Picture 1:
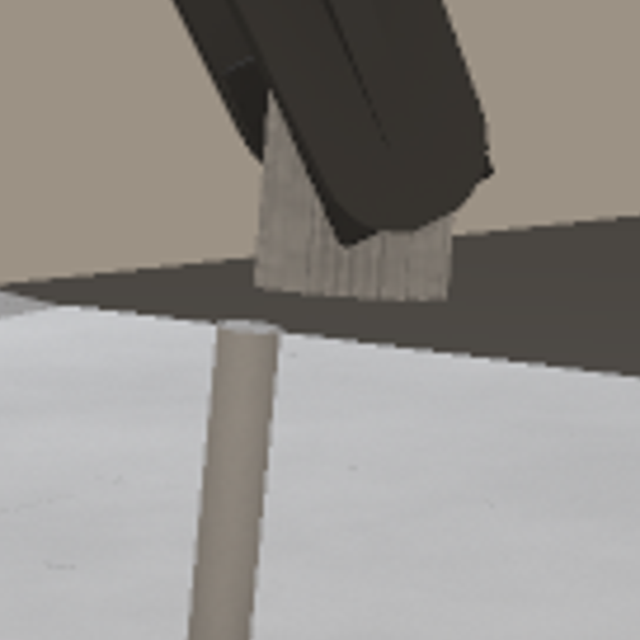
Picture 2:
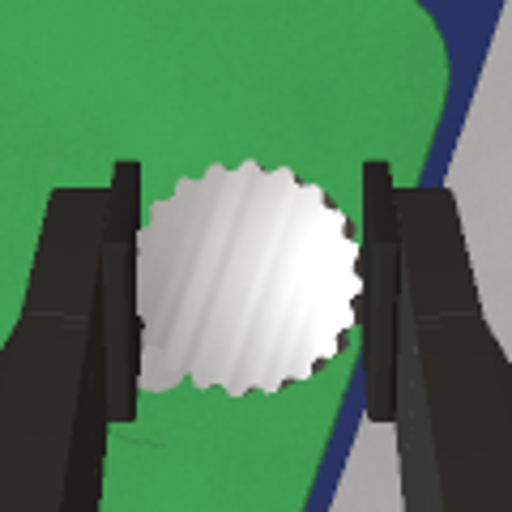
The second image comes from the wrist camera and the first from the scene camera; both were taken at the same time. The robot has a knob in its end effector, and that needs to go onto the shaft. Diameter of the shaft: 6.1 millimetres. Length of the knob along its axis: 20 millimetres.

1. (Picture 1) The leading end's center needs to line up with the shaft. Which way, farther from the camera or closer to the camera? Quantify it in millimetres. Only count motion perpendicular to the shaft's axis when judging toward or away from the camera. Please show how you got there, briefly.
Leading end at x=350, y=290, shaft at x=248, y=326
Gap along the axis ≈ 5.6 mm
Pushed straight on, it lands at x=344, y=349
Its miss has a component of 14.2 px closer to the camera
Scale that way ≈ 1.9 px/mm
Offset = 14.2 / 1.9 = 7.5 mm
So: 7.5 mm farther
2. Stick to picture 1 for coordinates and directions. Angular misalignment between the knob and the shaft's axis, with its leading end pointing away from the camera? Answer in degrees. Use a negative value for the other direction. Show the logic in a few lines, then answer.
If it were straight, the knob would be seen about 81° from end-on
It's seen about 86° from end-on
Its tail end leans 86 - 81 = 5° farther from the camera, so its leading end points closer to the camera
So: -5
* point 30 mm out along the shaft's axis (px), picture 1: x=278, y=19
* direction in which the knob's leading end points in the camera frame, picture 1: [-0.08, 1.00, -0.01]
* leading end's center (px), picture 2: x=265, y=280
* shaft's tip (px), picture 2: x=155, y=357
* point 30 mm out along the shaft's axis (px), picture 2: x=137, y=370
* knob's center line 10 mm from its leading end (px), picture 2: x=255, y=279
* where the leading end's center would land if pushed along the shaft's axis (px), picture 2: x=265, y=281
